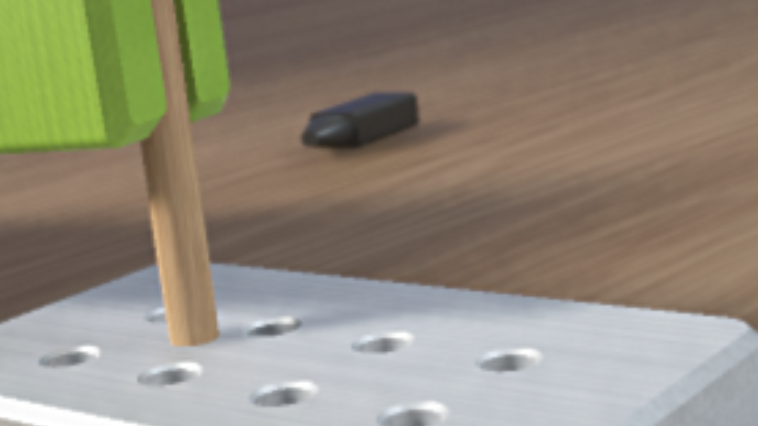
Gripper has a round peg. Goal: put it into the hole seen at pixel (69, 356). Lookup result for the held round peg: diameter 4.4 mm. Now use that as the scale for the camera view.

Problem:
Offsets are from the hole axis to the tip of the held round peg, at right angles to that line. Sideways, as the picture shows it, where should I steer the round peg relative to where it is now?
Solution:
Further left
